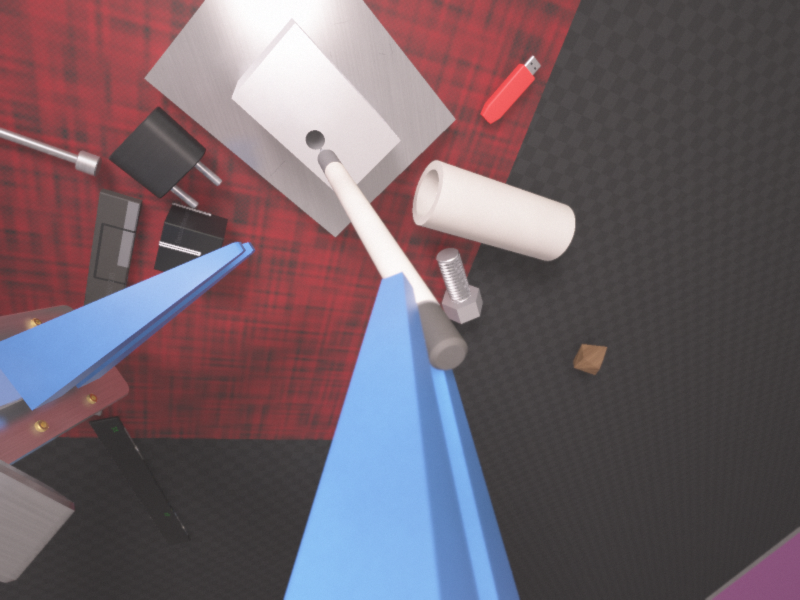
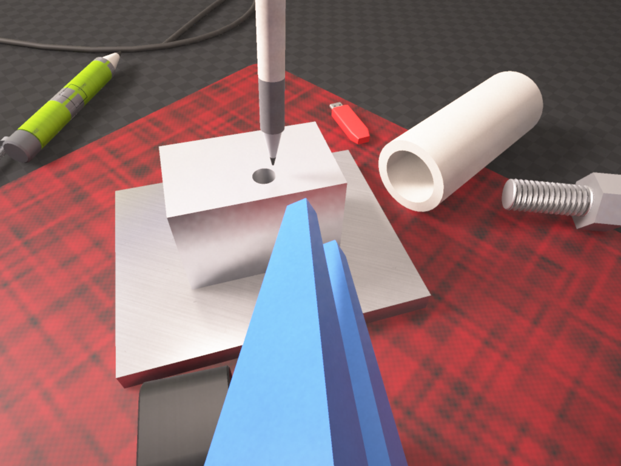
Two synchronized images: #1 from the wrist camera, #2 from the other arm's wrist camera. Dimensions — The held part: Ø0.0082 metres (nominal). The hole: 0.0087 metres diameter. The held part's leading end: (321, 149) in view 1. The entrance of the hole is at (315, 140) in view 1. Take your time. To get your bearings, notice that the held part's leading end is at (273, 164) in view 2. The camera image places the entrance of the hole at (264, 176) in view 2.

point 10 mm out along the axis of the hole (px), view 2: (262, 154)
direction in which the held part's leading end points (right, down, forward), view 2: [-0.05, 0.72, 0.70]
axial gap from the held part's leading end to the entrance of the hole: 4.9 mm
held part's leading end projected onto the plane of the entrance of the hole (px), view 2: (273, 175)
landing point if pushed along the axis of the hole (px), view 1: (320, 146)

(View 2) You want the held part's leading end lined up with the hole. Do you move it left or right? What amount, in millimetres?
left, 3.5 mm

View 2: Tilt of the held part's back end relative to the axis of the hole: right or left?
right

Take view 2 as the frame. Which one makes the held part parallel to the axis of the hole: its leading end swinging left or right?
right

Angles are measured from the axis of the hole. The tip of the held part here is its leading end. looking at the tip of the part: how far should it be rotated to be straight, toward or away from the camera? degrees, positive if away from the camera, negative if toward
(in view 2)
+5°

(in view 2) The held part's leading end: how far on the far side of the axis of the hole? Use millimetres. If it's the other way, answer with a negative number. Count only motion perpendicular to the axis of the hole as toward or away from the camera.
0.1
